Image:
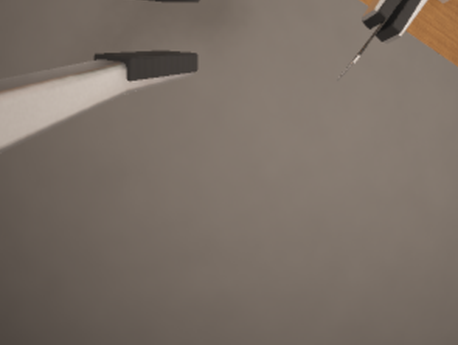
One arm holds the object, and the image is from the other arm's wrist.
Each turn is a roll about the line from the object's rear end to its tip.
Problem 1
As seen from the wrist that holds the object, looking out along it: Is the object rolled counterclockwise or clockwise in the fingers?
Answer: Clockwise
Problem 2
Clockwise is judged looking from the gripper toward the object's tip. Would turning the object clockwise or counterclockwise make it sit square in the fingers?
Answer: Counterclockwise
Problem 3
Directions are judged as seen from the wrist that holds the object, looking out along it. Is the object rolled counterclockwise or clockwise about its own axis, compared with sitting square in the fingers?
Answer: Clockwise
